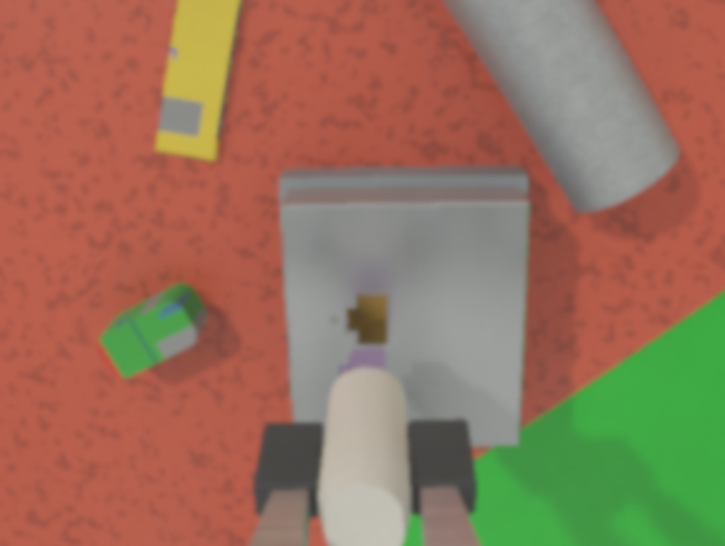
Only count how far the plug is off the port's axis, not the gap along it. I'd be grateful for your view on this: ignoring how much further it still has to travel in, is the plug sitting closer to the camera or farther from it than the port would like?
farther
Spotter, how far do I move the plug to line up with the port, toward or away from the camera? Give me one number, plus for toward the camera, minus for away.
+4 mm
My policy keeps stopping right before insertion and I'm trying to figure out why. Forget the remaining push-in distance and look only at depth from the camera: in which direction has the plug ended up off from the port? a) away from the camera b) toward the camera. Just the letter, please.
a
